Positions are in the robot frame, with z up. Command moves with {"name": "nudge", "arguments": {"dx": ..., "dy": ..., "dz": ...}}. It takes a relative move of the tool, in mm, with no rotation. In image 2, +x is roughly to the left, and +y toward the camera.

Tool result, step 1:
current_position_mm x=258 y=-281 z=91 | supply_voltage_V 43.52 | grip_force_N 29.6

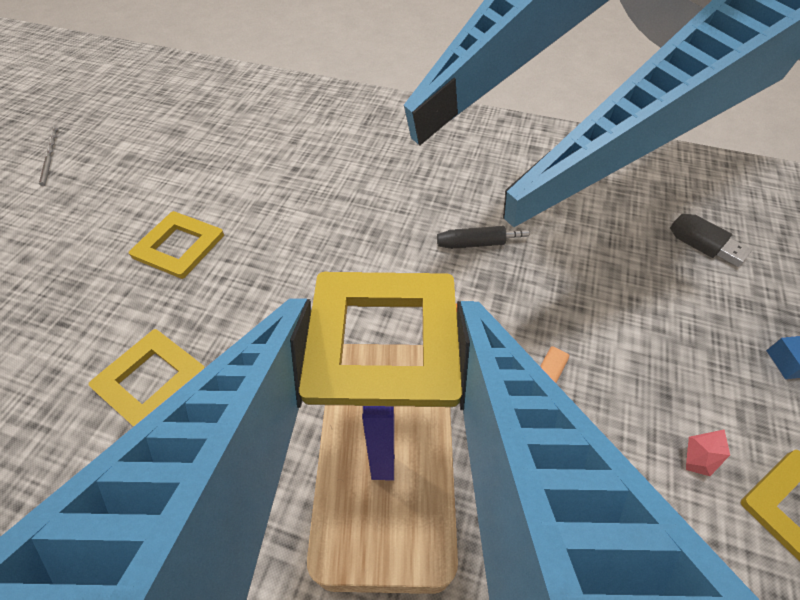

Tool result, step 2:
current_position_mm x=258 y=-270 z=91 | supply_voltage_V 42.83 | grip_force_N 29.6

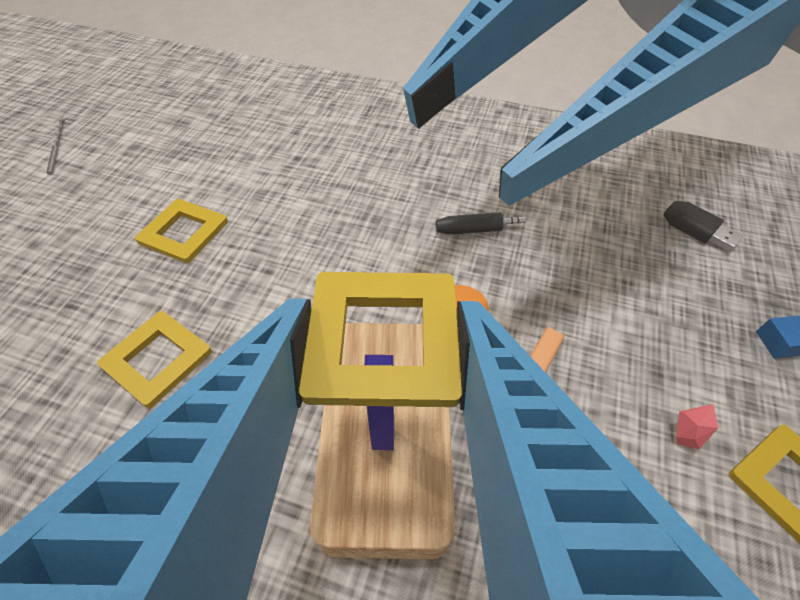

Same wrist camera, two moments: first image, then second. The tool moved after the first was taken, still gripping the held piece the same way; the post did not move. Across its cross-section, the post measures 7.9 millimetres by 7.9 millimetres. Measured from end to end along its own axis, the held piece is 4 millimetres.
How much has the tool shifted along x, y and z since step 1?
x=0 y=11 z=0
